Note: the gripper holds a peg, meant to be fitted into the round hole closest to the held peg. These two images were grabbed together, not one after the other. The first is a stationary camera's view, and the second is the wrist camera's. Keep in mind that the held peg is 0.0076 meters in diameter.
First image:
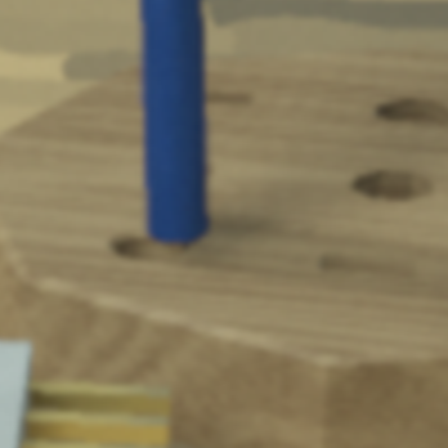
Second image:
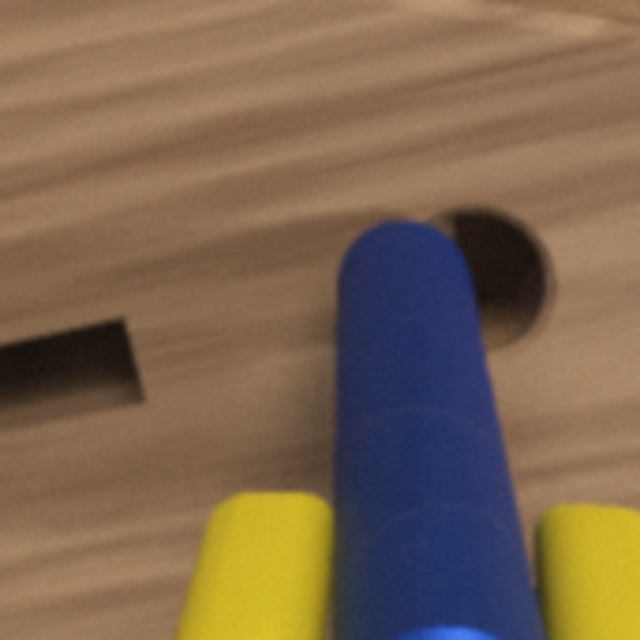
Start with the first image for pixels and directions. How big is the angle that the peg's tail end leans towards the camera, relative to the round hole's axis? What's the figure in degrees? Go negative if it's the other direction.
-1
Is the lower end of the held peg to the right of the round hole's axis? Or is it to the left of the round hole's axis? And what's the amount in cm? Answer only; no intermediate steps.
0.35 cm right
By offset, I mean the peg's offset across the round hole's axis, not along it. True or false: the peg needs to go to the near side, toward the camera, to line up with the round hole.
False
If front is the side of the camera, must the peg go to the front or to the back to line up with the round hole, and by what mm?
To the back, 2.4 mm.
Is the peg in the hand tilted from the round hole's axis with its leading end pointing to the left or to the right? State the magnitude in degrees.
3 deg right
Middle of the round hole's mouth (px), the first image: (148, 245)
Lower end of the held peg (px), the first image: (177, 235)
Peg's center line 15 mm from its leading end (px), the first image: (174, 117)
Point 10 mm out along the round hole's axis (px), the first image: (150, 168)
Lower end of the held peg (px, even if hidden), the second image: (402, 281)
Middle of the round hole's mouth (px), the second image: (473, 286)
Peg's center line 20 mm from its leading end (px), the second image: (413, 400)
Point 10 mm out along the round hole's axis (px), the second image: (475, 339)
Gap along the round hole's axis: 0.24 cm
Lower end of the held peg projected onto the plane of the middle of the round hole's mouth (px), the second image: (403, 269)
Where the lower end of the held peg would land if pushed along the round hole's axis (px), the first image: (177, 254)
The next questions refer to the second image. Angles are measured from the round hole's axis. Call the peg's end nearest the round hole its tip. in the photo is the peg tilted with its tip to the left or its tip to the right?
left
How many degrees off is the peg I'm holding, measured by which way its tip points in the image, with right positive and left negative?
-3°
